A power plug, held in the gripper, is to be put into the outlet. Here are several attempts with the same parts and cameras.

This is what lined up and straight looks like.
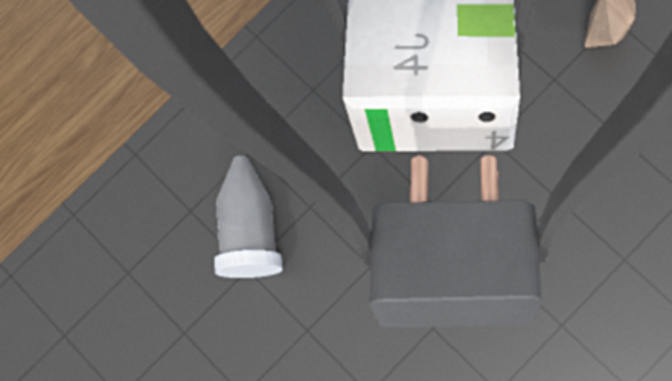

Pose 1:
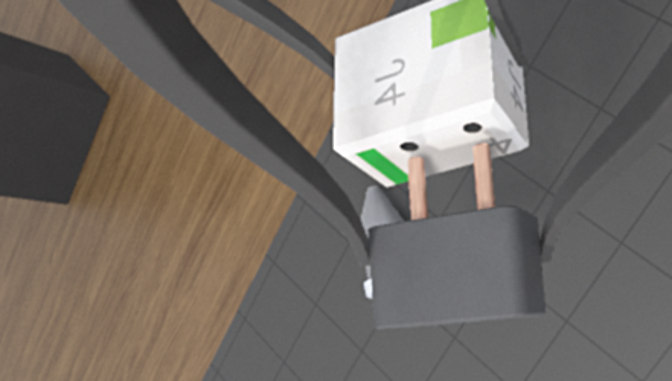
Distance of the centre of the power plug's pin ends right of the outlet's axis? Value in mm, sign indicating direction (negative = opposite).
+2
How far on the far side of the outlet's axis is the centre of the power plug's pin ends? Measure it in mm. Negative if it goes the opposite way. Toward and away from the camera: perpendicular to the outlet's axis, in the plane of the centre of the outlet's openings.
0
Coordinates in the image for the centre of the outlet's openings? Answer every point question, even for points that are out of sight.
(440, 137)

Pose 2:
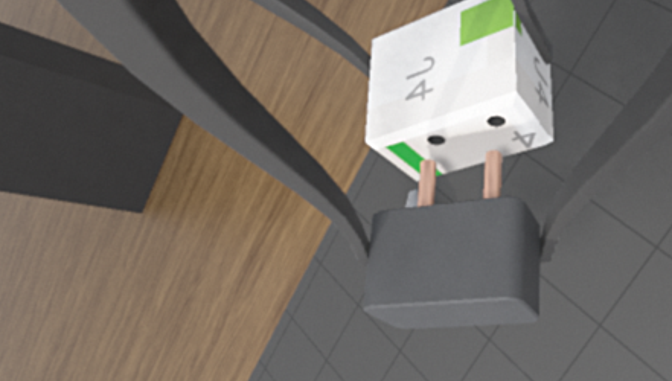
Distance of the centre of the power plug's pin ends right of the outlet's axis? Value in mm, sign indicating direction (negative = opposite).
-1
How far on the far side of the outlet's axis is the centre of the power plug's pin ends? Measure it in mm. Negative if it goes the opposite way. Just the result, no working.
+2
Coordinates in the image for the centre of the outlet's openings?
(465, 130)

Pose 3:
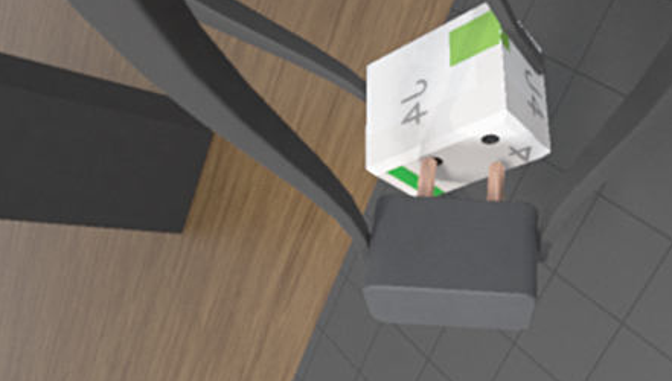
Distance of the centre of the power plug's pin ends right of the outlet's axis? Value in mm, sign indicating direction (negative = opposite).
0
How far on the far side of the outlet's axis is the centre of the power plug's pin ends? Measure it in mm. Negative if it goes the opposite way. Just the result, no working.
+2
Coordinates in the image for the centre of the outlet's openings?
(461, 150)
